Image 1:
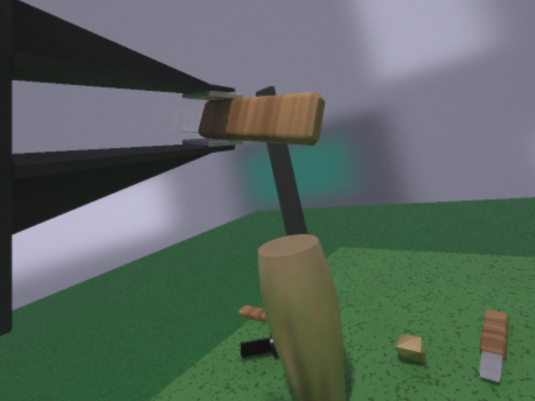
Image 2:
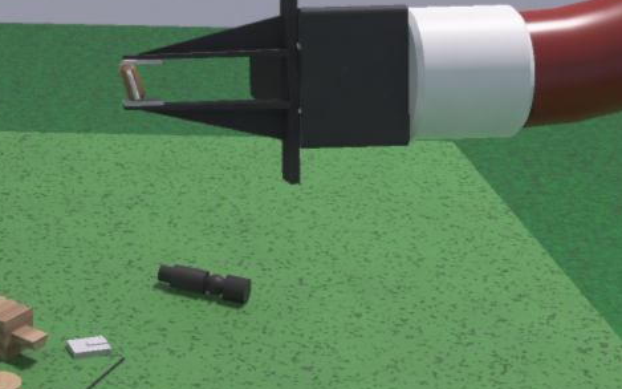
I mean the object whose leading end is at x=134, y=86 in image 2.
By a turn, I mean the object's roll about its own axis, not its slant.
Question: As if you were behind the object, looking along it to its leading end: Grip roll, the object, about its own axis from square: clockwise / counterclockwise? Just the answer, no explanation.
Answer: clockwise
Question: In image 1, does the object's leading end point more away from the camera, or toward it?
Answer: away
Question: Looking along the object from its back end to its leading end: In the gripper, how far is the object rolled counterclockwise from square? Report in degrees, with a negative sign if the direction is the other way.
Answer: -16
